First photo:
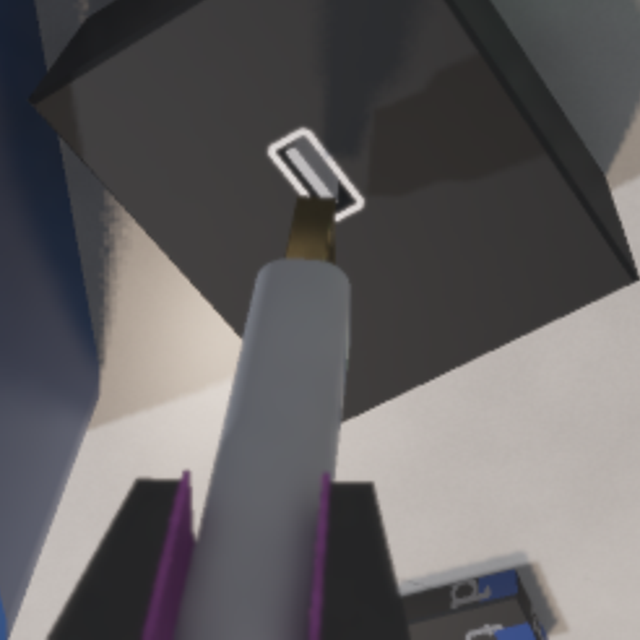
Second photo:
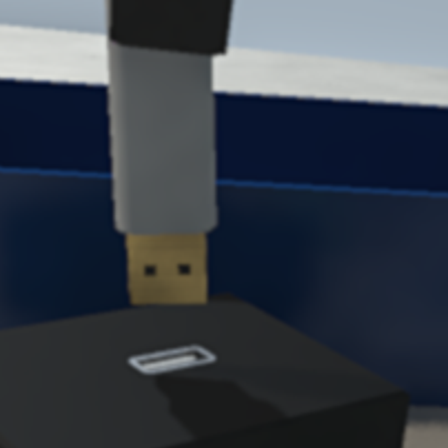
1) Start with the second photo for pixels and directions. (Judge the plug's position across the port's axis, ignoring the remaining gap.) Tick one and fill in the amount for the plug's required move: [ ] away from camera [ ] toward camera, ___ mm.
Away from camera, 1 mm
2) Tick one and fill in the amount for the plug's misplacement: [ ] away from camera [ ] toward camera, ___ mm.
Toward camera, 1 mm
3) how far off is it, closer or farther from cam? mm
closer, 1 mm
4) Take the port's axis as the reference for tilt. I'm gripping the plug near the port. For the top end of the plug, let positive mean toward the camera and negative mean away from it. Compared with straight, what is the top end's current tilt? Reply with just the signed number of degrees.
-2
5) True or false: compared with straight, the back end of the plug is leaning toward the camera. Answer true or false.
false
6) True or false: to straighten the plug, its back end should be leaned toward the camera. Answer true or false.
true
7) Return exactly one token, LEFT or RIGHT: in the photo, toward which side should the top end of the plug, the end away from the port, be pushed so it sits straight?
RIGHT
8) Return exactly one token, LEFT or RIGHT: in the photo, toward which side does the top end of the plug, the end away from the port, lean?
LEFT
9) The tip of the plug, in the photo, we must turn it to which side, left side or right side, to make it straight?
left
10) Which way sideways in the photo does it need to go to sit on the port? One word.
right
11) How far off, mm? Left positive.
1 mm
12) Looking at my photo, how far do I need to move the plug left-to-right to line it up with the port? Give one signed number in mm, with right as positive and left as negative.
+1 mm
